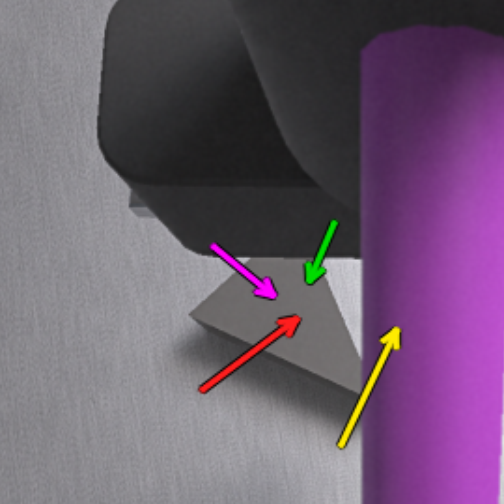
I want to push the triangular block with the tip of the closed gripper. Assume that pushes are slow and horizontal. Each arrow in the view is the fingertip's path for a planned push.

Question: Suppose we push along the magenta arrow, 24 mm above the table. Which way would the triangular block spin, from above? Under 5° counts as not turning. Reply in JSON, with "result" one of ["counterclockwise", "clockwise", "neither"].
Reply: {"result": "neither"}
